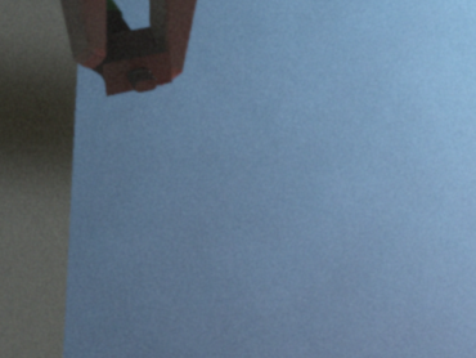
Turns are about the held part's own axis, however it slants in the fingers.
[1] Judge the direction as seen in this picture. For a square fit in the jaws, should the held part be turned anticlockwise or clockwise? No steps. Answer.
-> clockwise
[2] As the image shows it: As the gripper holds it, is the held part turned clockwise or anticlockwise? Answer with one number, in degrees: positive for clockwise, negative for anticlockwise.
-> -28
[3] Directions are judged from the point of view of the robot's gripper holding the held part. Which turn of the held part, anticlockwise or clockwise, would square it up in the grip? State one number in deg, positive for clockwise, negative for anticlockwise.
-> -28
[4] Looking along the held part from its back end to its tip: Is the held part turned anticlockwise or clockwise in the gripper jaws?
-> clockwise
